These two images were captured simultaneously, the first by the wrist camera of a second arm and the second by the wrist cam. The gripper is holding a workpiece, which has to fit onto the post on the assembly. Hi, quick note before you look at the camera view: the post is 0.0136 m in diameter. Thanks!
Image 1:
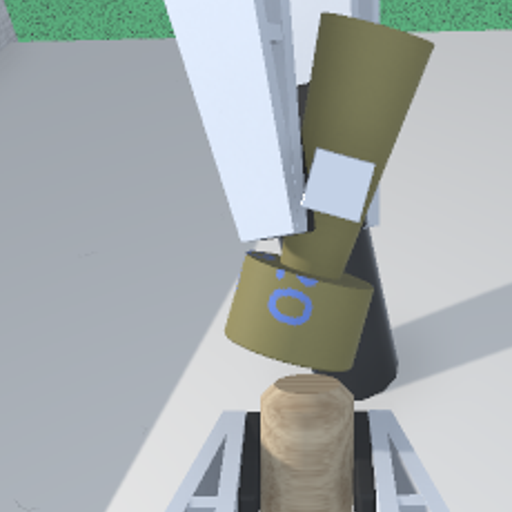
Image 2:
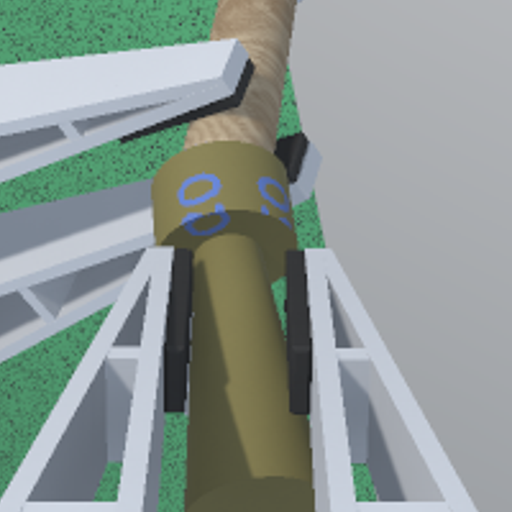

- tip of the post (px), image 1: (307, 383)
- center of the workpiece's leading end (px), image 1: (287, 350)
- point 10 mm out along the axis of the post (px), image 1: (307, 316)
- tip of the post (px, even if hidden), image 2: (222, 182)
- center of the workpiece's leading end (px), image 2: (219, 184)
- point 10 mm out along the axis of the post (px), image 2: (213, 229)
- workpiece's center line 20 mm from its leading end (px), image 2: (233, 304)
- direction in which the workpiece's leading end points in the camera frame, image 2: [-0.12, -0.65, 0.75]
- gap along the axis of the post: 4.4 mm
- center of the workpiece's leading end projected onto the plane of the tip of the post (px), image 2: (223, 164)
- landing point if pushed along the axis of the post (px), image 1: (287, 379)

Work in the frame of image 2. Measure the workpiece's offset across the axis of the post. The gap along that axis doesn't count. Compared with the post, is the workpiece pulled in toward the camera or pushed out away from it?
Pulled in

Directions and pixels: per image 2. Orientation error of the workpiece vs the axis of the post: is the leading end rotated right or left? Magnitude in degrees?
14 degrees left

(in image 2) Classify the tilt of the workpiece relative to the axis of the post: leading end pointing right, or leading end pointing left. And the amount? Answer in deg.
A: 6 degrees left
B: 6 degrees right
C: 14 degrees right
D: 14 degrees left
D

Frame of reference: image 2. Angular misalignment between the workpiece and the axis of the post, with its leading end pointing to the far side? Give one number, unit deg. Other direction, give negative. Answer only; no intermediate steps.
-9

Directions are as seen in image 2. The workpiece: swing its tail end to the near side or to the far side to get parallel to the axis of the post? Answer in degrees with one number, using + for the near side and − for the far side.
9
